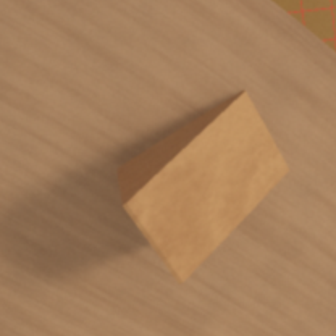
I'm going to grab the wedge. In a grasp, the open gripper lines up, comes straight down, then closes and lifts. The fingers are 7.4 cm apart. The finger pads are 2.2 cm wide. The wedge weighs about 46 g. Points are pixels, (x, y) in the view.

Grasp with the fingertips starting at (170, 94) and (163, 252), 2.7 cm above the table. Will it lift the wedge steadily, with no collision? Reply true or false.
false
